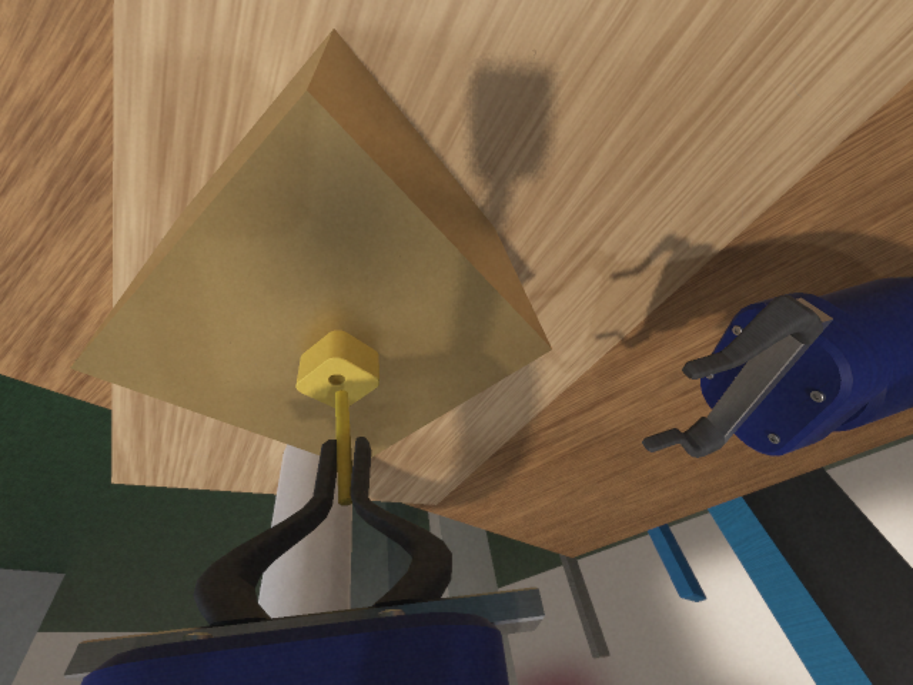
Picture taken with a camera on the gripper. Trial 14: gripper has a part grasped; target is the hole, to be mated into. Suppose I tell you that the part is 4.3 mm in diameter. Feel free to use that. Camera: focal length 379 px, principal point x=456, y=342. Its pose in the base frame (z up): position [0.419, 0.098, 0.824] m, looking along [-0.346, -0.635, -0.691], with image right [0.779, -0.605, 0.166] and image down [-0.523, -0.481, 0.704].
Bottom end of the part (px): x=341, y=392
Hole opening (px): x=336, y=380
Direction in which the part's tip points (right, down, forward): [-0.23, -0.72, 0.66]
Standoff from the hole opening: 5 mm
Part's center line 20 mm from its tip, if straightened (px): x=338, y=444
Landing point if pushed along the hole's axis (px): x=342, y=380
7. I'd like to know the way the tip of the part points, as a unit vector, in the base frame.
[-0.03, 0.07, -1.00]
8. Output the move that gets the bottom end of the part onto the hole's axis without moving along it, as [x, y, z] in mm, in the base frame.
[-0.9, 1.5, 0.0]
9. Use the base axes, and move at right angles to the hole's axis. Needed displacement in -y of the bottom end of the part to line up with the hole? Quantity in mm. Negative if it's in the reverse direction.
-2
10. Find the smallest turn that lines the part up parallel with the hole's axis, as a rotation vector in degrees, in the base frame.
[-4, -2, 0]
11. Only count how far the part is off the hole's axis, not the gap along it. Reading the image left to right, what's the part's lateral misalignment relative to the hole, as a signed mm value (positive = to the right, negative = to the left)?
+2 mm
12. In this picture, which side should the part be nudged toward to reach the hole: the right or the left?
It should be nudged toward the left.
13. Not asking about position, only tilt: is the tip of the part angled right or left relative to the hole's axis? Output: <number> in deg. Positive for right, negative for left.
-4
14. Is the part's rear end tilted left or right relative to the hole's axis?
Right
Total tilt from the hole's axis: 5°
